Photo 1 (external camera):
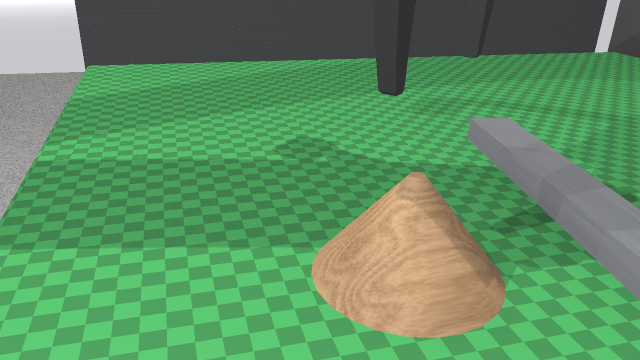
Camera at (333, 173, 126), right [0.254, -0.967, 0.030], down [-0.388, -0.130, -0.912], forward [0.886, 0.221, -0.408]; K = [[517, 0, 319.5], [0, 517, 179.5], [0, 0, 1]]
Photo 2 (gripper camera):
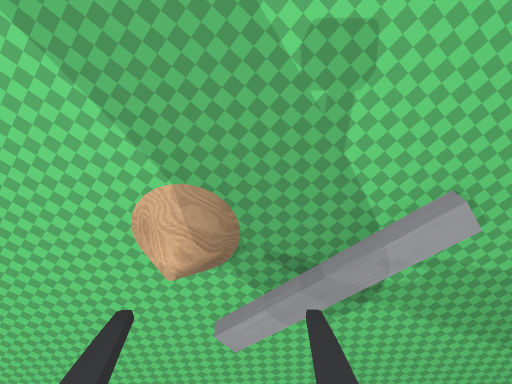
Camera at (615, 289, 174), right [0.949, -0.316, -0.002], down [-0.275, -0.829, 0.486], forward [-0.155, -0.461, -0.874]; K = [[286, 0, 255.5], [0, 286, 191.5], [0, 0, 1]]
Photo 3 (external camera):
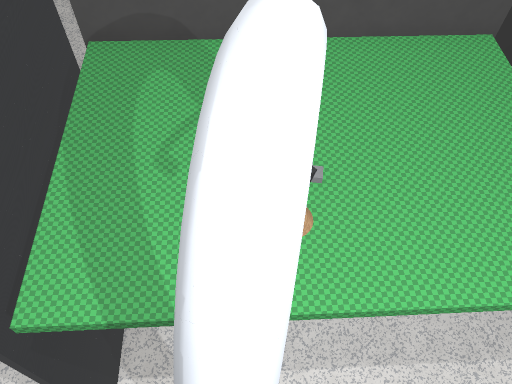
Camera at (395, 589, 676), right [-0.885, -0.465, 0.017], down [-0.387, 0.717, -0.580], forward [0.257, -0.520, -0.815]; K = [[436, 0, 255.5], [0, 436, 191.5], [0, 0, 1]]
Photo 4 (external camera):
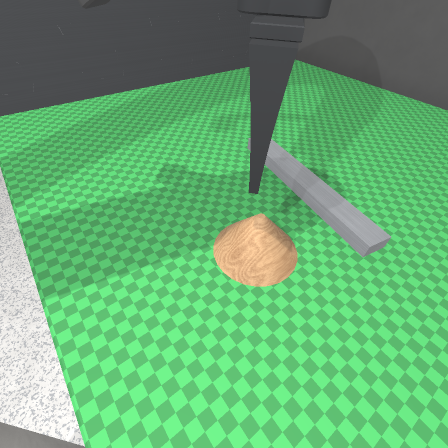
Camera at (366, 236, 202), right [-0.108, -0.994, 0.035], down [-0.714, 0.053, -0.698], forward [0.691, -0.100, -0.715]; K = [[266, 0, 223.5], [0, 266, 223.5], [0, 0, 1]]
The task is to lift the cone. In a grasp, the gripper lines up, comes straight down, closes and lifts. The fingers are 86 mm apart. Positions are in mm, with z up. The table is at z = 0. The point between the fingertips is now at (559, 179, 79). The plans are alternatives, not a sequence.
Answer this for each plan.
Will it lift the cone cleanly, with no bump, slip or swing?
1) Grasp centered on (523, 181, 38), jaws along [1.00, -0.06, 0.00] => No.
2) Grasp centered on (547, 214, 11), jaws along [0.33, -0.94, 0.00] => No.
